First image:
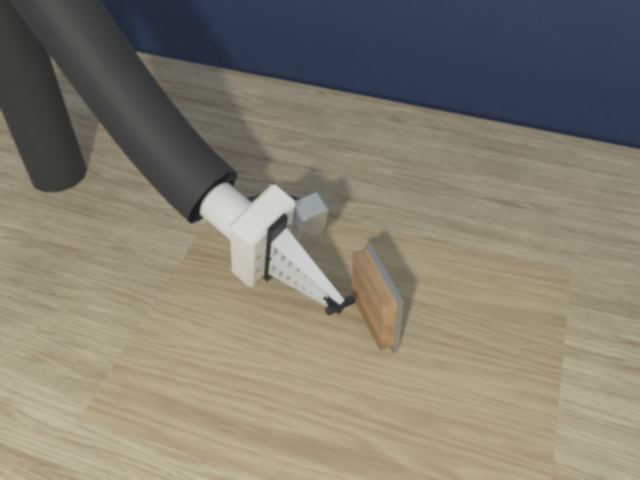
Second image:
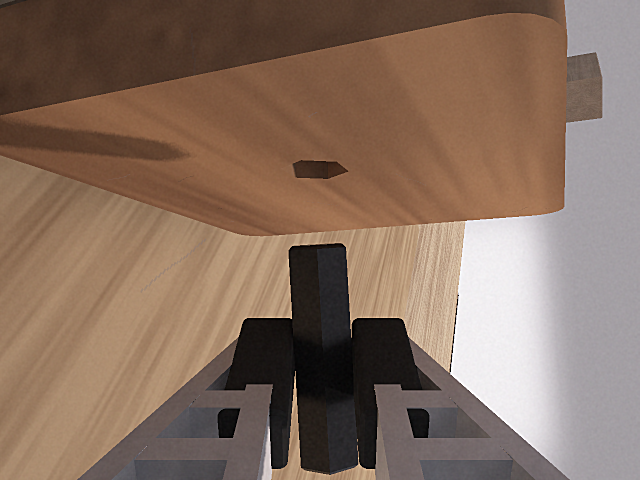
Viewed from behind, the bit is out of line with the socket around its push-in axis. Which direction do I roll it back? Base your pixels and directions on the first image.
Counterclockwise
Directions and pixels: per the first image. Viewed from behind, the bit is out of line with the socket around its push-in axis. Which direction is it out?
Clockwise
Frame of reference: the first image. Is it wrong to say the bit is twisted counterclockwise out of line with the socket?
Yes
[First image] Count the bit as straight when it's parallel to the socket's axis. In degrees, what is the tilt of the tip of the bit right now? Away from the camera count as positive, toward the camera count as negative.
+6°
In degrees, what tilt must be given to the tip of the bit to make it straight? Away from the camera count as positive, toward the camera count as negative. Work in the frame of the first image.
-6°
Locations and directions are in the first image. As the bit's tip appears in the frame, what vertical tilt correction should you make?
Tip tilted down
